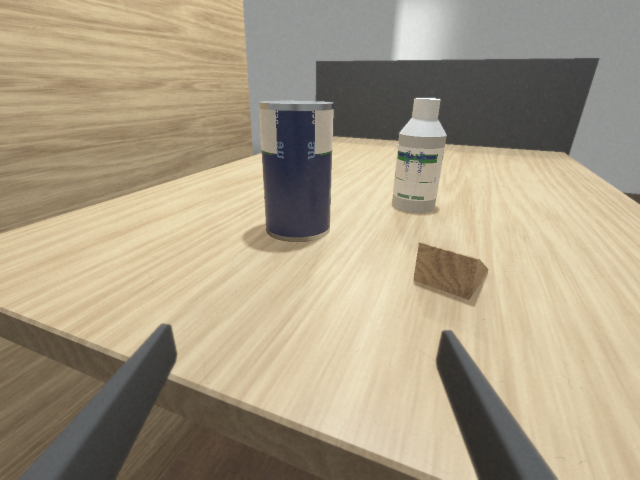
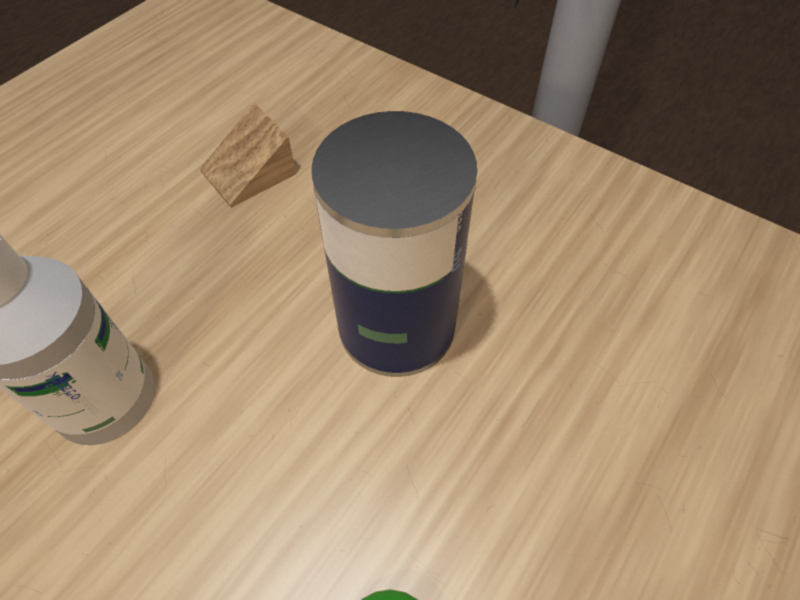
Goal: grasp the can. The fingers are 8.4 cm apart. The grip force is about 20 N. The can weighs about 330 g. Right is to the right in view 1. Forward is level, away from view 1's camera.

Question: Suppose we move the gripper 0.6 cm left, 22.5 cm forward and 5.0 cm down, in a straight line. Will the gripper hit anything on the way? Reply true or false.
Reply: true
